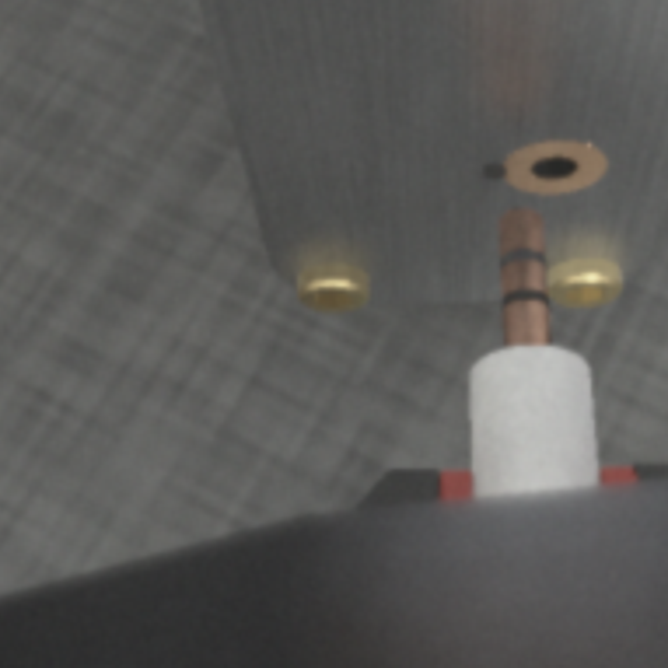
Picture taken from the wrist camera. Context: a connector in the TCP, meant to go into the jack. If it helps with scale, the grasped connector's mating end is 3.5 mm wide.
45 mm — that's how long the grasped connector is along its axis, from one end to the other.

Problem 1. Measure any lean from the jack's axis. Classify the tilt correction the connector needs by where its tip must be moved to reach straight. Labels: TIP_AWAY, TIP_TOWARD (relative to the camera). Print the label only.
TIP_TOWARD
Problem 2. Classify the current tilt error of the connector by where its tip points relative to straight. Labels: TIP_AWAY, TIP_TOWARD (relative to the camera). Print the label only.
TIP_AWAY
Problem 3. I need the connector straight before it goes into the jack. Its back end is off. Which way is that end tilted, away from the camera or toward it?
Toward the camera.
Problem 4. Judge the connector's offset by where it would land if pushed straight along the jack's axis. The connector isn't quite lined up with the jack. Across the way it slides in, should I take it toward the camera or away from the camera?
away
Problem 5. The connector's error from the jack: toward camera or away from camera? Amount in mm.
Toward camera, 0.8 mm.
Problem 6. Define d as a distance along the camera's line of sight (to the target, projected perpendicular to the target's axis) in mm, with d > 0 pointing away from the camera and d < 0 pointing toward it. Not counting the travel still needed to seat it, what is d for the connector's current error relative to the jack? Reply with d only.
-0.8
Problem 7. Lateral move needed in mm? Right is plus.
2.8 mm
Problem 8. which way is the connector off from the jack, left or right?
left
